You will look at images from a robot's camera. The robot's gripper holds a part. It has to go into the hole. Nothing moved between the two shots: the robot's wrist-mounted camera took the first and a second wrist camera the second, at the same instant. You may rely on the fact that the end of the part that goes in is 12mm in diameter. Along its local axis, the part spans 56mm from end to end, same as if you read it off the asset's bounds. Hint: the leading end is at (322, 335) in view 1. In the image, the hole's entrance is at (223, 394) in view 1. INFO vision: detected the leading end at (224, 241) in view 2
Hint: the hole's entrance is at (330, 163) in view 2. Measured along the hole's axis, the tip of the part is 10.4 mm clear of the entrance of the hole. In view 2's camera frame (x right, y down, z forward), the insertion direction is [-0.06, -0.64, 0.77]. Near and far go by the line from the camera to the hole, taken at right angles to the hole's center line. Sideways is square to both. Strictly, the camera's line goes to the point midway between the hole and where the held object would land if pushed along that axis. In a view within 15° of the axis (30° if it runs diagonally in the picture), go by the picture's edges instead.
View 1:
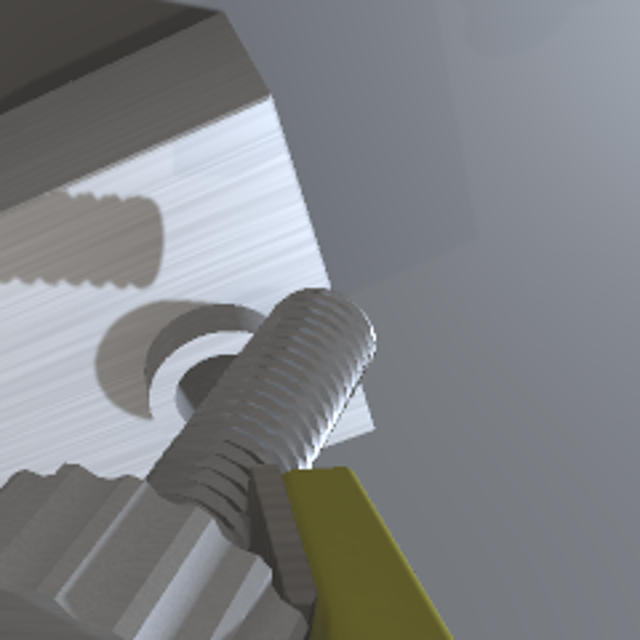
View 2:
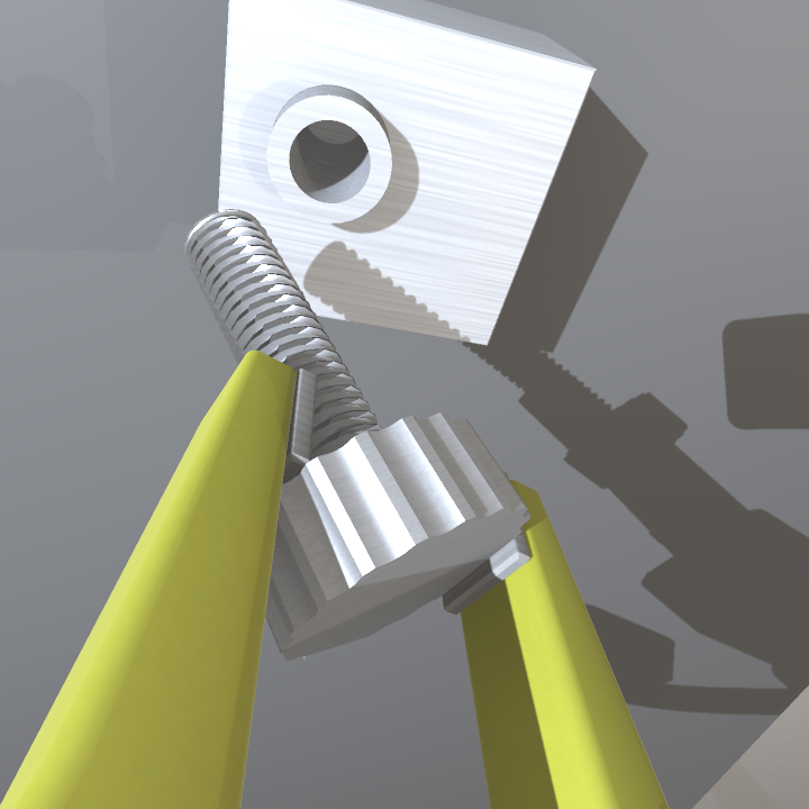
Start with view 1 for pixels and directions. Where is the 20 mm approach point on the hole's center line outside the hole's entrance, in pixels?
(251, 502)
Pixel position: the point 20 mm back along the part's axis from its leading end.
(253, 439)
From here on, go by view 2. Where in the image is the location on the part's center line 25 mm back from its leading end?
(293, 369)
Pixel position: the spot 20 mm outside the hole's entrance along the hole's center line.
(324, 215)
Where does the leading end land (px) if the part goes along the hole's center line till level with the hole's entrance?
(235, 213)
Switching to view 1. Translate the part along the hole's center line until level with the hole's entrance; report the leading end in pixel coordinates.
(301, 286)
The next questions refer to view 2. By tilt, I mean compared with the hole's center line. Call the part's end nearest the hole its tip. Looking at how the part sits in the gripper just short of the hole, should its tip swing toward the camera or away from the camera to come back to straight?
Its tip should swing 8.7° away from the camera.
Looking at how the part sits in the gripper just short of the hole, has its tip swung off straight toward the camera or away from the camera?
Its tip has swung 8.7° toward the camera.
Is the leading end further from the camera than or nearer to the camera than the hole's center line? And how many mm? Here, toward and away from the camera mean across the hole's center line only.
further, 12.4 mm
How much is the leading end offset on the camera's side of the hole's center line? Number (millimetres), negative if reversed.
-12.4
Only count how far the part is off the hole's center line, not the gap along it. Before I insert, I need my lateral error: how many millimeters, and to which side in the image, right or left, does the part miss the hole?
11.7 mm, left
